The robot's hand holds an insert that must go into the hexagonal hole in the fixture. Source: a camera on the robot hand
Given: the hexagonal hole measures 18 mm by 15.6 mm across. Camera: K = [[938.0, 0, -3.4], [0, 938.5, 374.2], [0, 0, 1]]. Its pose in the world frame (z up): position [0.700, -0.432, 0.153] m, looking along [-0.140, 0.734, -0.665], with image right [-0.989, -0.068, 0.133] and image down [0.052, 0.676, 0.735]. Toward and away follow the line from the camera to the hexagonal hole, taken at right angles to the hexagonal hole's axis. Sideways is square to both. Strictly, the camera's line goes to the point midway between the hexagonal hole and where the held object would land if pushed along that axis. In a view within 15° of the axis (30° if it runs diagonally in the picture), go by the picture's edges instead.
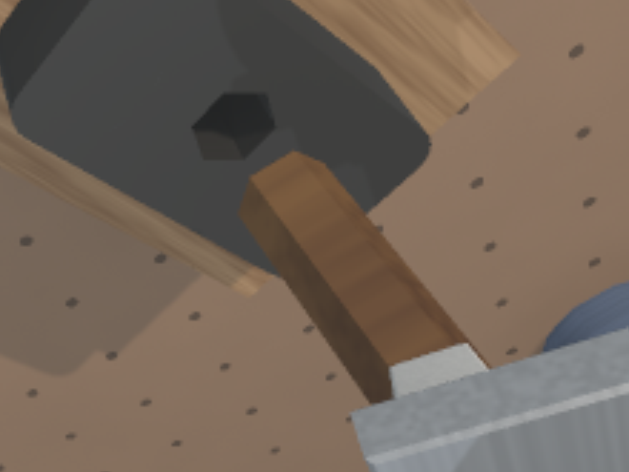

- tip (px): (278, 186)
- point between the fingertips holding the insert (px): (441, 401)
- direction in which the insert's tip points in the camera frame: [-0.31, -0.75, 0.58]
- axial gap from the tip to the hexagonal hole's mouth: 22 mm
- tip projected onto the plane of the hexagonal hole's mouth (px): (241, 119)
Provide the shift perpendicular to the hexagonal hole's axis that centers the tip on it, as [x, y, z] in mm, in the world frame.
[1.0, 1.8, 0.0]
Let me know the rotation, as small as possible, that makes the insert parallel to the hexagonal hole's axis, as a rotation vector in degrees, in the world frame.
[3, 10, 0]
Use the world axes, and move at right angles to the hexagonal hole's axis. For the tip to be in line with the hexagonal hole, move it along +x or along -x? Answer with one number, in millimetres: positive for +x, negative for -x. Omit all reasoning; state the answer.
1
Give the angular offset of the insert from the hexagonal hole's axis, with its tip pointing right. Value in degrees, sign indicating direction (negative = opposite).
-6
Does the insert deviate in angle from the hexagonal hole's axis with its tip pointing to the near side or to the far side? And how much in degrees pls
near side, 9 degrees
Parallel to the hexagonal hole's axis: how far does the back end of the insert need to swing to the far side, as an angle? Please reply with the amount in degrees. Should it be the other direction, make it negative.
-9
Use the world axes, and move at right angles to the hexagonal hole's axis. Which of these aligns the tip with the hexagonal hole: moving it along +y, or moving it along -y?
+y
